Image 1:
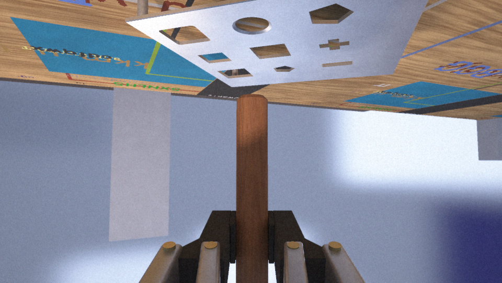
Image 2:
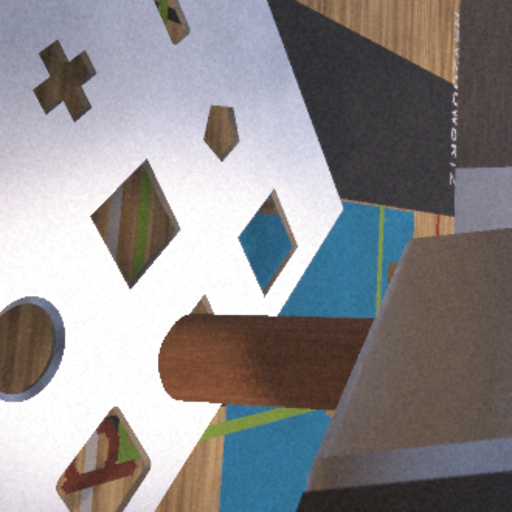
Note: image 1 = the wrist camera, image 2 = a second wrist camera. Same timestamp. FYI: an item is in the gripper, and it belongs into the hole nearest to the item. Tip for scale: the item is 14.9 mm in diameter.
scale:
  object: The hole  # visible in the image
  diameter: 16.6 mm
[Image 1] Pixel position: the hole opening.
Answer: (252, 26)

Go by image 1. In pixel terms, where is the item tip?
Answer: (252, 96)

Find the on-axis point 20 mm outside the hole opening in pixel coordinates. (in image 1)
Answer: (252, 66)

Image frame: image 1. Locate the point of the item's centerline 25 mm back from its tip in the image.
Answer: (252, 148)

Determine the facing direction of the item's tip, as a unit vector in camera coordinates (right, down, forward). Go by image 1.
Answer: [0.00, -1.00, 0.07]

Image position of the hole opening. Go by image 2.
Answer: (25, 348)

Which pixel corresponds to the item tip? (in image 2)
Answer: (179, 356)

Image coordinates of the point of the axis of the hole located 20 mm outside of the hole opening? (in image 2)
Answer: (112, 352)

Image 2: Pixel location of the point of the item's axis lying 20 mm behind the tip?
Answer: (278, 360)

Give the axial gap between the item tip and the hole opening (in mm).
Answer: 35

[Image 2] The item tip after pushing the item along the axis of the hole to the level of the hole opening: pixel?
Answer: (23, 349)

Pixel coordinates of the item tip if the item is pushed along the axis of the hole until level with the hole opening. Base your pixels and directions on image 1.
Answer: (252, 25)

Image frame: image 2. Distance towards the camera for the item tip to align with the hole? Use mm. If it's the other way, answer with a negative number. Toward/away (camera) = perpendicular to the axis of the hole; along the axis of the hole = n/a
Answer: 0

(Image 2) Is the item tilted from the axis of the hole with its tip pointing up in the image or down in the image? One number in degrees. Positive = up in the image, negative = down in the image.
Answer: 0

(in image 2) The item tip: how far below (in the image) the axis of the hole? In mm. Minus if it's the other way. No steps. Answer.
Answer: 0

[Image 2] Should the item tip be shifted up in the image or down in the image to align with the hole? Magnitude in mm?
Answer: 0 mm
